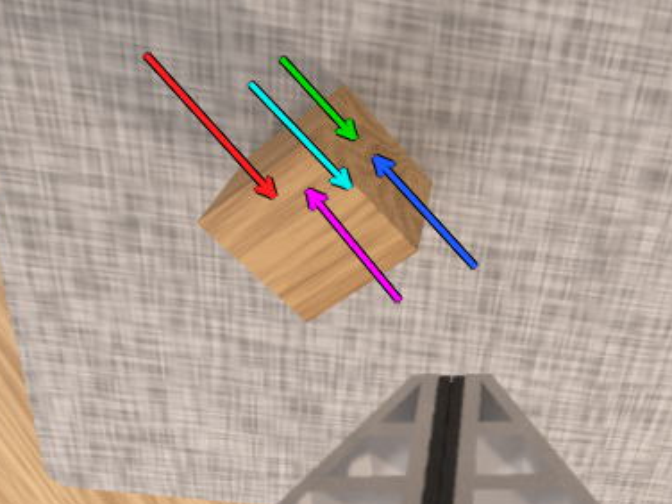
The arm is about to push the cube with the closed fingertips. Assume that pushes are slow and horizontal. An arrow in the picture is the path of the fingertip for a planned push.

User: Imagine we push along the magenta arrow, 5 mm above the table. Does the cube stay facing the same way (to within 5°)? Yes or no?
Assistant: No
